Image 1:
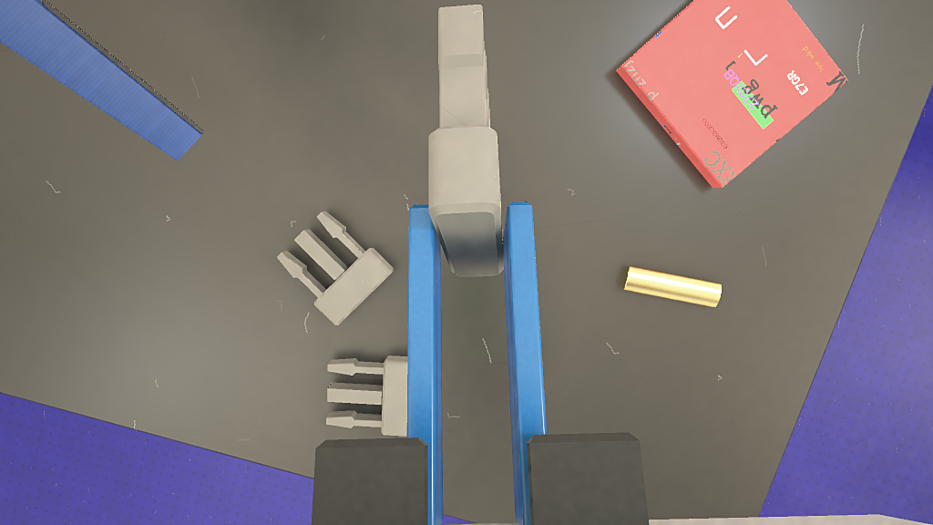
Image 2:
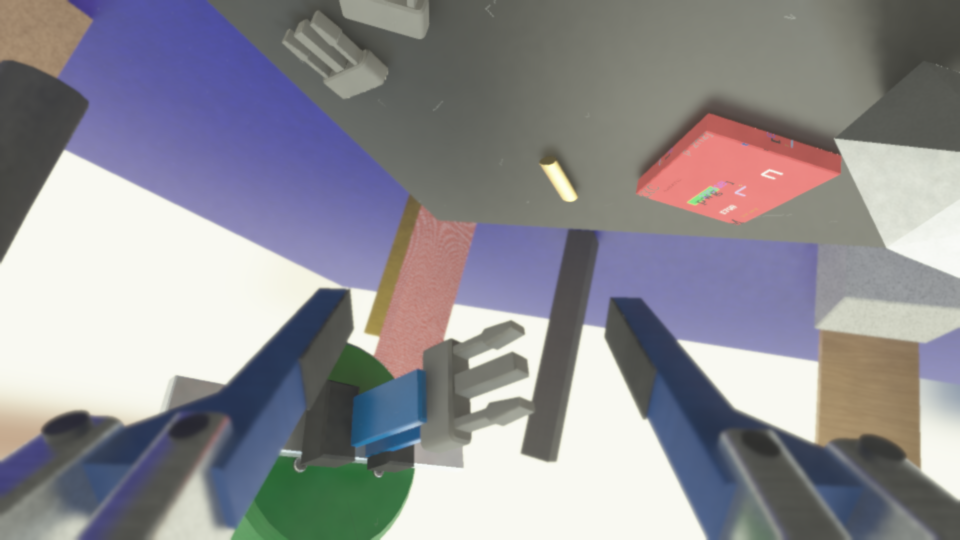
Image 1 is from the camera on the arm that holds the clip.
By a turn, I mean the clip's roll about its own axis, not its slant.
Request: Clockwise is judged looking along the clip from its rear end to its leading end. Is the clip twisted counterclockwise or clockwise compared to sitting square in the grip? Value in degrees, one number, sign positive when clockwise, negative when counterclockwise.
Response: -4
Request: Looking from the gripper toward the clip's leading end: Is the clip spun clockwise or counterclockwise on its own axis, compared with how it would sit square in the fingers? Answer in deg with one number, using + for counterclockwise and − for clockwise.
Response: +4
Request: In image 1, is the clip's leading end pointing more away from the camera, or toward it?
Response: away
